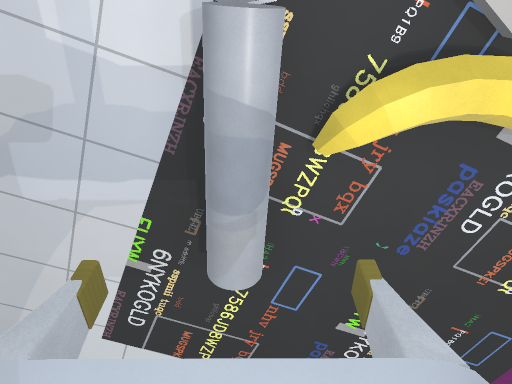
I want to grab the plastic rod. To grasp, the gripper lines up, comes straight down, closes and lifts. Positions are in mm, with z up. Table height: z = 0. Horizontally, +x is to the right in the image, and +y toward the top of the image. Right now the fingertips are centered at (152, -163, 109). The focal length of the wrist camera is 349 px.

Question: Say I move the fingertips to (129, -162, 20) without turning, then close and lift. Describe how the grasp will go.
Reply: It's held firmly, and lifts cleanly.

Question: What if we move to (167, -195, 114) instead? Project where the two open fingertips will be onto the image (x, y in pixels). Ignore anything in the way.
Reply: (152, 340) and (381, 339)

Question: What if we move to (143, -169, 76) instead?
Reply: (114, 235) and (316, 234)

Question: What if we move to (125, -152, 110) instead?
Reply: (23, 255) and (286, 255)

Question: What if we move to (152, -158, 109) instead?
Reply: (101, 266) and (355, 266)

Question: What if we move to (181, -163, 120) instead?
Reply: (175, 298) and (442, 298)

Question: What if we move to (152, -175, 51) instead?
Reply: (148, 215) and (324, 214)

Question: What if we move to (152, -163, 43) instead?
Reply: (149, 189) and (324, 189)
